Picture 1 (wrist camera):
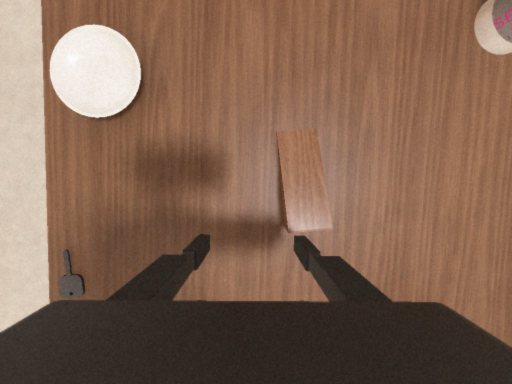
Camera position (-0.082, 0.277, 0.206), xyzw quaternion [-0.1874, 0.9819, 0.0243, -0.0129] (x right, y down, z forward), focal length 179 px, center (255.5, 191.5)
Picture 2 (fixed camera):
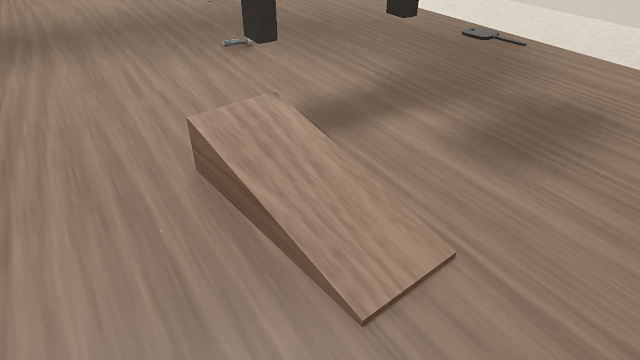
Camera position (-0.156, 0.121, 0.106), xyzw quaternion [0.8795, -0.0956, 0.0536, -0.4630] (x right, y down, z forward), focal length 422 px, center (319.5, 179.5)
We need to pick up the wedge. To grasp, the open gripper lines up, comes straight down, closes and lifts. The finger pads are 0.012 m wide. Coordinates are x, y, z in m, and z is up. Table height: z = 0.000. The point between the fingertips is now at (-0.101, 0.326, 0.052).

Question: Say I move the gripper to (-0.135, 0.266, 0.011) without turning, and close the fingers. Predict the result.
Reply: It's held firmly, and lifts cleanly.

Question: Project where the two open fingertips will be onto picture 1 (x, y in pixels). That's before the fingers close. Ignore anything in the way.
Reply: (268, 190) and (335, 191)
